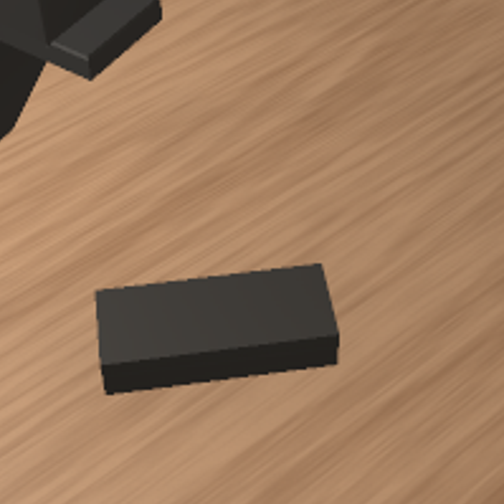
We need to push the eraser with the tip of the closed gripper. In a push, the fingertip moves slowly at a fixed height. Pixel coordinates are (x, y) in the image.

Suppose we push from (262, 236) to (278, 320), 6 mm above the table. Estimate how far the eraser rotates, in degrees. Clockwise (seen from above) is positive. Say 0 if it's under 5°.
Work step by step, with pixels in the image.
In the image, it goes mostly down.
The center of mass is at (216, 327).
The push's line passes right of the center of mass.
Pushing down, right of the center of mass, turns it clockwise.
Answer: 32
